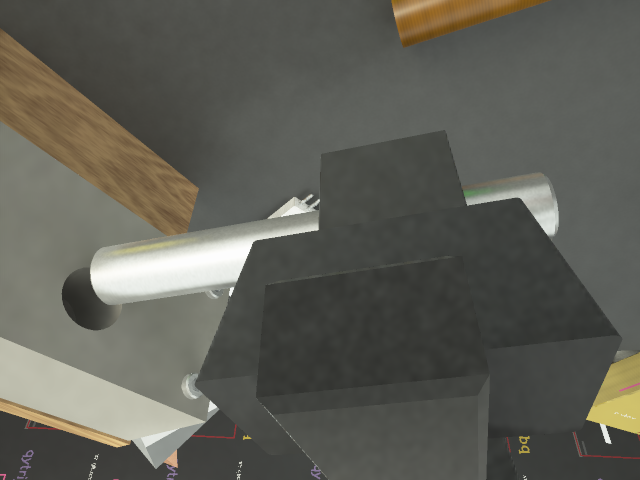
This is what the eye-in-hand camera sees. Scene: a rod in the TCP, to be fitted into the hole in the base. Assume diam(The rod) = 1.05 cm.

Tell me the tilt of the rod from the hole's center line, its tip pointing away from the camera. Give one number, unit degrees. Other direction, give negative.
-15
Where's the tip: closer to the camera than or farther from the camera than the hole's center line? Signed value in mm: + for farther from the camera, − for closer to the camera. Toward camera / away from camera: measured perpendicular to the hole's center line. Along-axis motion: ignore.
1.5
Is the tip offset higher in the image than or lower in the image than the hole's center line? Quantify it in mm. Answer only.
higher, 2.4 mm
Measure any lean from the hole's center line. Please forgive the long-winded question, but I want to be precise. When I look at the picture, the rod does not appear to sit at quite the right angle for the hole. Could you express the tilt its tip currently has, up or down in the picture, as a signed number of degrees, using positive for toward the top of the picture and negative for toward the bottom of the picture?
+16°
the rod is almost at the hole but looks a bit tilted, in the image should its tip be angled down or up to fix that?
its tip should be angled down.
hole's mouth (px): (93, 298)
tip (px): (106, 276)
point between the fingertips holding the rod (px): (393, 203)
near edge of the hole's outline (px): (66, 312)
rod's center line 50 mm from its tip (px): (385, 231)
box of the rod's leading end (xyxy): [89, 251, 122, 301]
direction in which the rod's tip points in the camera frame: [-0.97, 0.16, 0.19]
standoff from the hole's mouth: 4.0 mm
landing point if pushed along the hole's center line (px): (93, 283)
